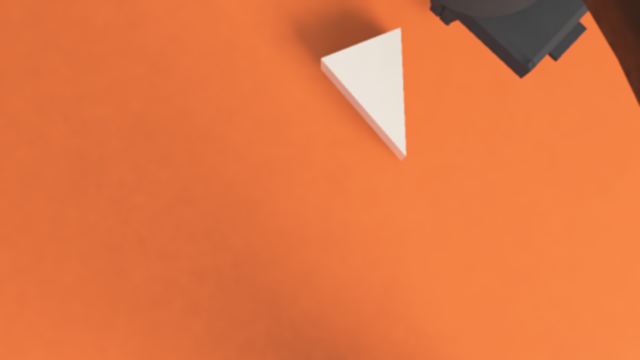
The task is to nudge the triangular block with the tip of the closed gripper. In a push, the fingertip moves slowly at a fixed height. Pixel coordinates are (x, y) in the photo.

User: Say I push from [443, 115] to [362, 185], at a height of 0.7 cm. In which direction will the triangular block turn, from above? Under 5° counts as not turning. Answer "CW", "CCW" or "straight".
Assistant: CW

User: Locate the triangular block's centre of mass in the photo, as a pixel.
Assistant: [374, 85]
